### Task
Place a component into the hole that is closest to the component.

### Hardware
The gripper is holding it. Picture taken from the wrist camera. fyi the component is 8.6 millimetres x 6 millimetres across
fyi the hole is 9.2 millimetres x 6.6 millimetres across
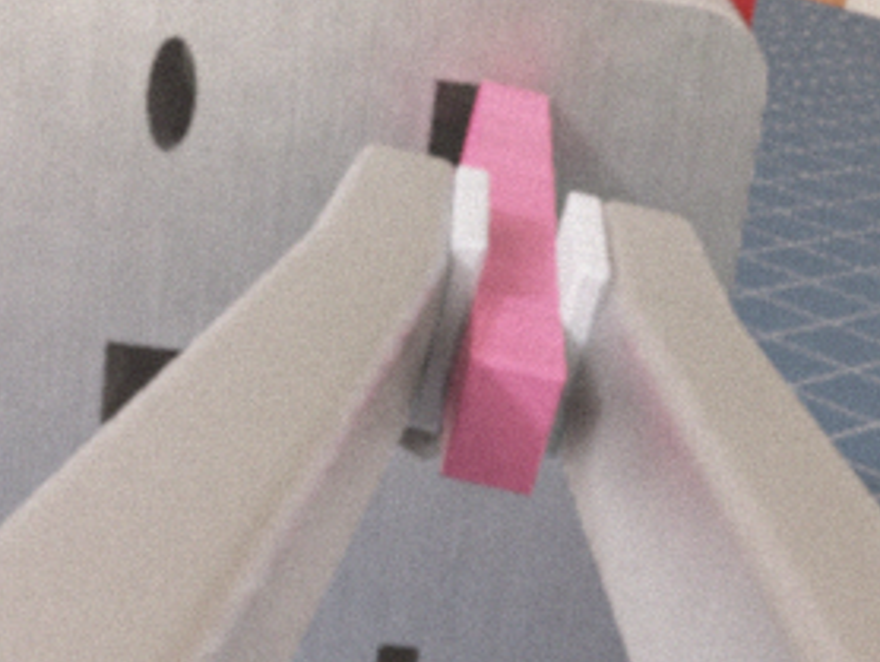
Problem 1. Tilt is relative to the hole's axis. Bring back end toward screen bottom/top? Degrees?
Toward screen top, 4°

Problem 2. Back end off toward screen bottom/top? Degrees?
Toward screen bottom, 4°

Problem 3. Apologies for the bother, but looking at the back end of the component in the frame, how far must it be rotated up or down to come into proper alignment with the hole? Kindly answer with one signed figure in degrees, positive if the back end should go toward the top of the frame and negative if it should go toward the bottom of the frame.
+4°

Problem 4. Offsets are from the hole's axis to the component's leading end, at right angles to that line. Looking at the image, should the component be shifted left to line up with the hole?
Yes

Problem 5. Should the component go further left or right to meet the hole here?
left

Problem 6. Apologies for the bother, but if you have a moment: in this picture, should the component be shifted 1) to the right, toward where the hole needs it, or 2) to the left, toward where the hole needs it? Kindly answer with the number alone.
2

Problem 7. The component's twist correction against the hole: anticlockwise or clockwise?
The twist correction is anticlockwise.
